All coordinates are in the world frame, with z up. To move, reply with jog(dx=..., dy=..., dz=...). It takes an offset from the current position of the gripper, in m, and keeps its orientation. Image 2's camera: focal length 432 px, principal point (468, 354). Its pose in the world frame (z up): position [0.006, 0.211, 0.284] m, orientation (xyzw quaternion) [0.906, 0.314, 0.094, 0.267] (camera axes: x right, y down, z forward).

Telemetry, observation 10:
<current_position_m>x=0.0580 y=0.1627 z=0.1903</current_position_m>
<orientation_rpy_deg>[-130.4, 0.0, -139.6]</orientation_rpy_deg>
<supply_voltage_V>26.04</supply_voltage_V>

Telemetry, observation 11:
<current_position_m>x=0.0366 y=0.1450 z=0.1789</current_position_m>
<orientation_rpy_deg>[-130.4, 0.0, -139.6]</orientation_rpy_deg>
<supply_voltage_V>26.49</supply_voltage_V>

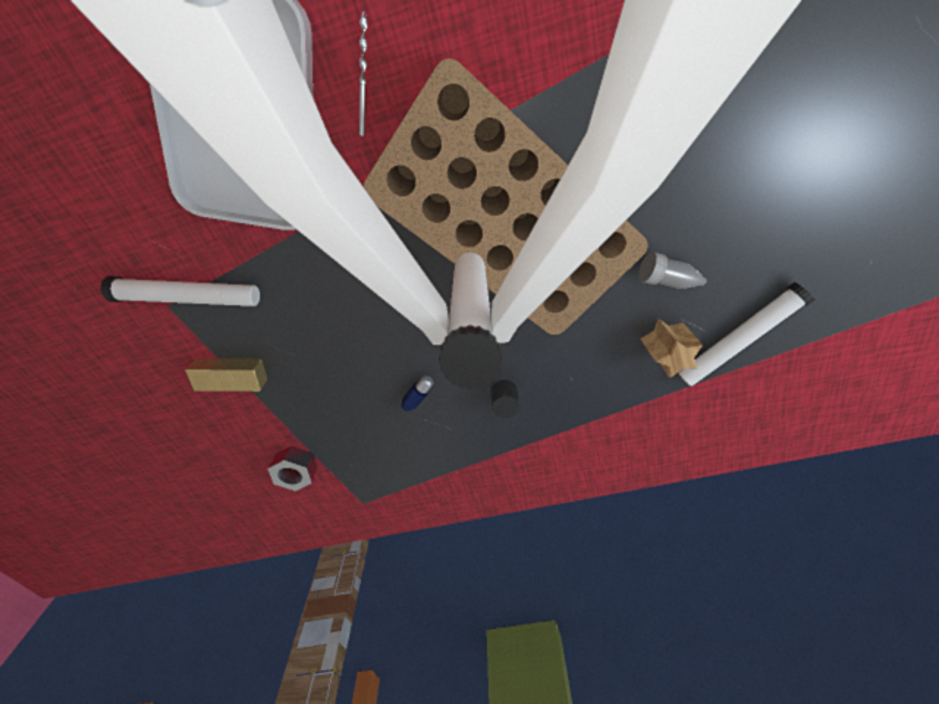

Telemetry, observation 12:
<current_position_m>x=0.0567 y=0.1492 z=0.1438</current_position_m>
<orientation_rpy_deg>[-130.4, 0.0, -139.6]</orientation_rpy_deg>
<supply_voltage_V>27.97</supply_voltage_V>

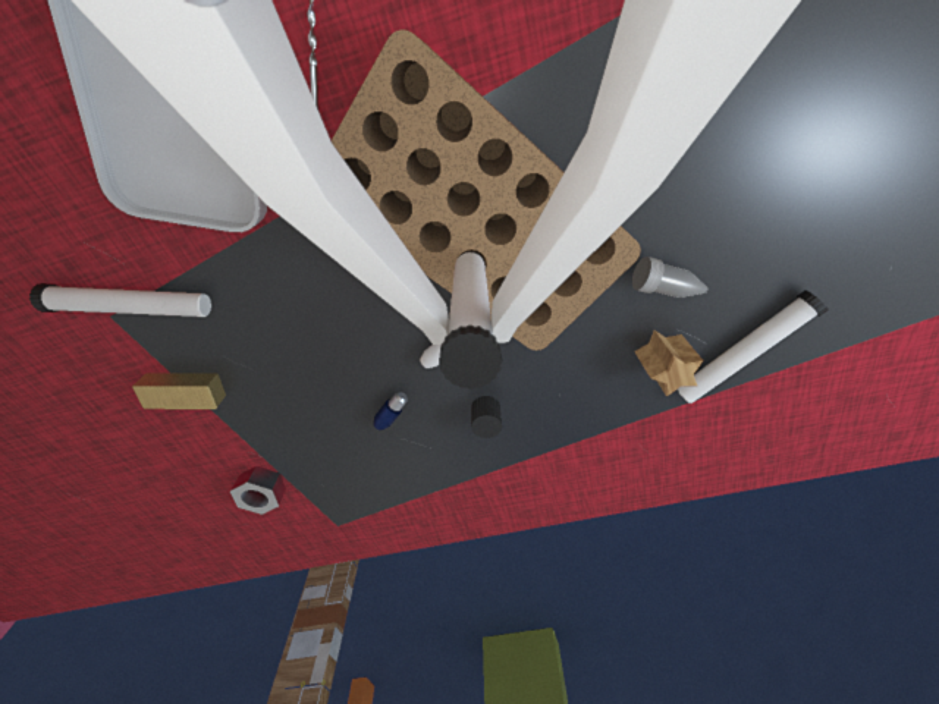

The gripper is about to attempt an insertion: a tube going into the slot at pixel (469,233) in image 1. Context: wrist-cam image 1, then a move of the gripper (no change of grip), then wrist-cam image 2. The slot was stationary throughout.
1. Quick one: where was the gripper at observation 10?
x=0.0580 y=0.1627 z=0.1903
